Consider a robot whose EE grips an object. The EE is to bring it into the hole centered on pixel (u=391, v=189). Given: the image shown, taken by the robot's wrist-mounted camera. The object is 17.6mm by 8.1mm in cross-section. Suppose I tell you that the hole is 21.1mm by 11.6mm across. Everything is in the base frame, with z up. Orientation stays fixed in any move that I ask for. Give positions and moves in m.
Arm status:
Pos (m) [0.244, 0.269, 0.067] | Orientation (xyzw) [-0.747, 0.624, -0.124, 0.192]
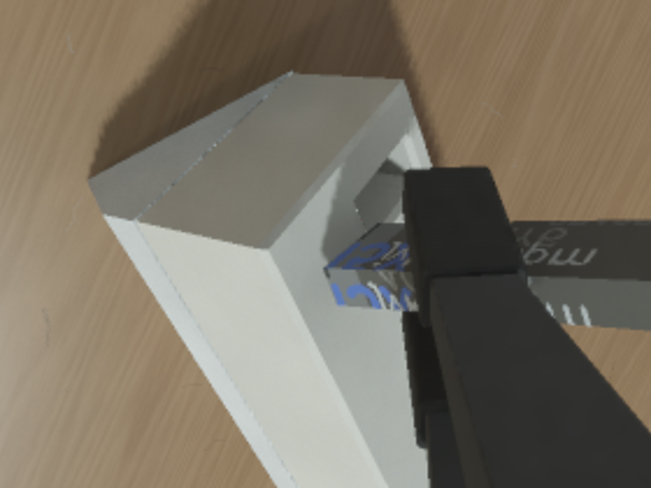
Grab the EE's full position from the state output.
[0.244, 0.269, 0.067]
